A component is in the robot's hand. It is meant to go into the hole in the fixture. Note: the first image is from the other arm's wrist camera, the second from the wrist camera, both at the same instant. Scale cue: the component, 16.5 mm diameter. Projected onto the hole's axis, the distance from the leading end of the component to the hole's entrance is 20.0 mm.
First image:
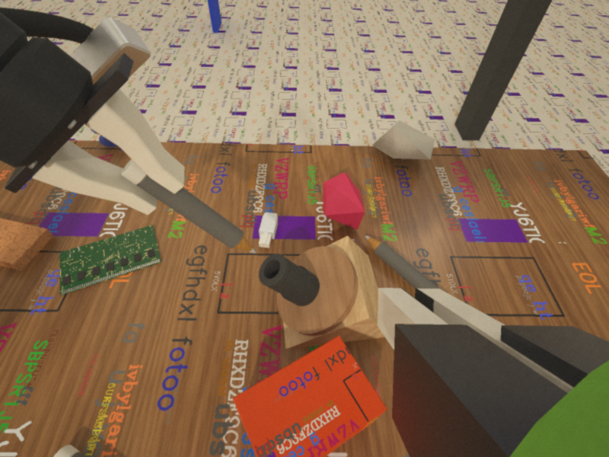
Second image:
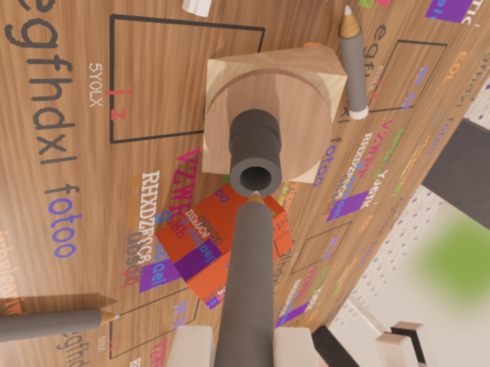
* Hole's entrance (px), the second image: (255, 179)
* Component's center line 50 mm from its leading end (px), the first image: (206, 218)

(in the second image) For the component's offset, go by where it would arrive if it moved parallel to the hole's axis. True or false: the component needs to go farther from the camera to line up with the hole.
True

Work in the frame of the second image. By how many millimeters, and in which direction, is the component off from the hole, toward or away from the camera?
7.7 mm toward the camera
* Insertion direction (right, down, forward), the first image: [0.56, 0.46, 0.69]
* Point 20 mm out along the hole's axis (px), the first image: (256, 259)
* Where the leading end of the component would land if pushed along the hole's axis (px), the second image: (255, 167)
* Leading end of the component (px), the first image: (254, 252)
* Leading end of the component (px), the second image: (256, 192)

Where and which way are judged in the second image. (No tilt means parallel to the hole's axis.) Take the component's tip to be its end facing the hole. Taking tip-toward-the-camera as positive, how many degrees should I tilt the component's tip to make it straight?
9 degrees

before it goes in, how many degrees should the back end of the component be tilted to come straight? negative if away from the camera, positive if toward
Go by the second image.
-9°
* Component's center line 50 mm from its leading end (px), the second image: (251, 263)
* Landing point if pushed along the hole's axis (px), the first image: (270, 262)
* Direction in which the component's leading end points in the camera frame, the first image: [0.63, 0.54, 0.57]
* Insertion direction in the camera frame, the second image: [0.02, -0.64, 0.77]
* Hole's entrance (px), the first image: (271, 269)

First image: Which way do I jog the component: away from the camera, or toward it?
toward

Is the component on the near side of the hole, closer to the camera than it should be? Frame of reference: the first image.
No

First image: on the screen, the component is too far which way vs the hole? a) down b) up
b

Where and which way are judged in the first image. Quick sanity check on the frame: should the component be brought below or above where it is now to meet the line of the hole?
Below
